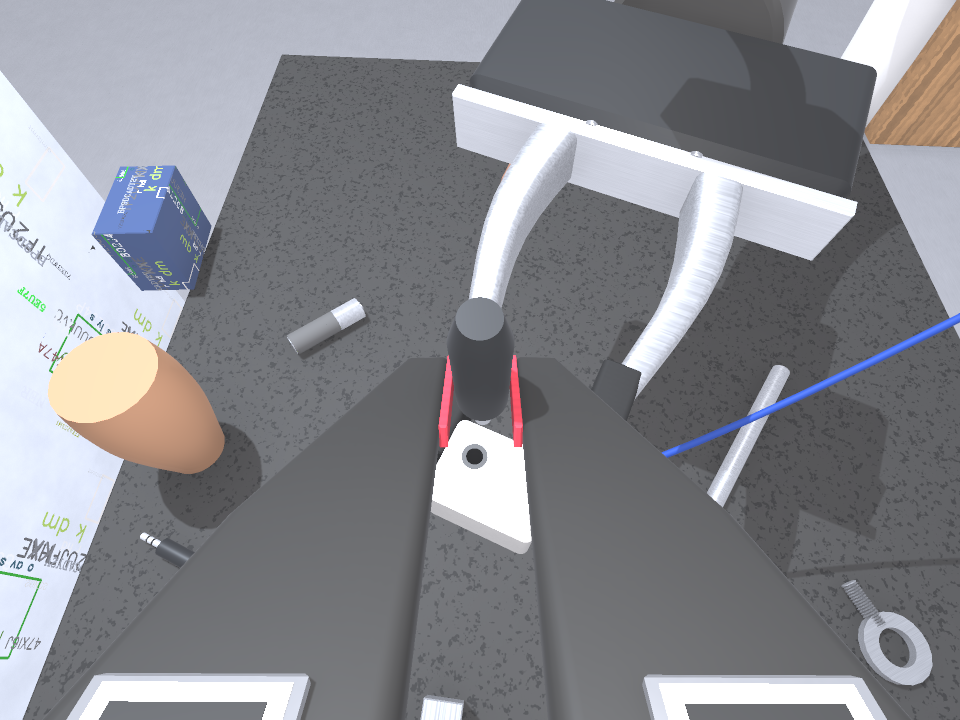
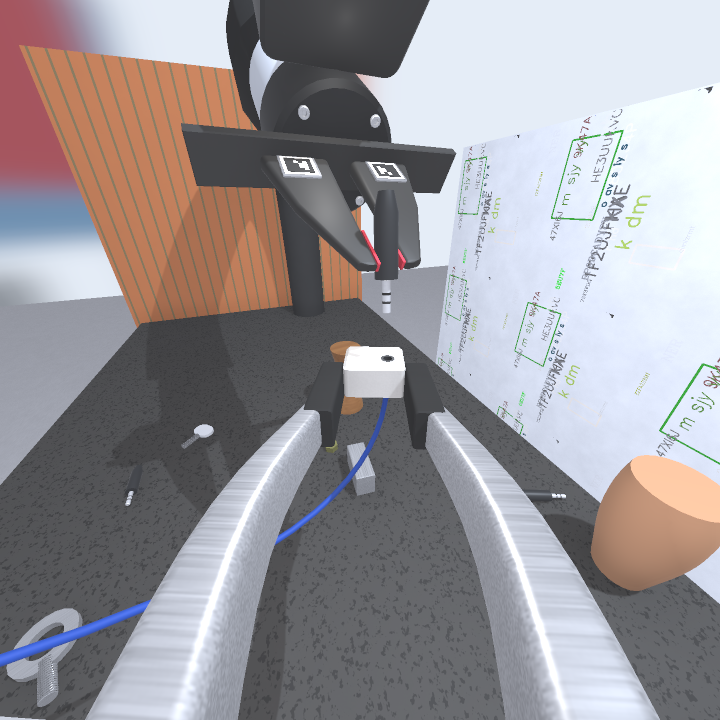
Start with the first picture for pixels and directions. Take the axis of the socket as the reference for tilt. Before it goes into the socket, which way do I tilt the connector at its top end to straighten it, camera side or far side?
Far side
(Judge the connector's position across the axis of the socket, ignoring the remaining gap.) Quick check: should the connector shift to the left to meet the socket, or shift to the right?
It should shift to the left.
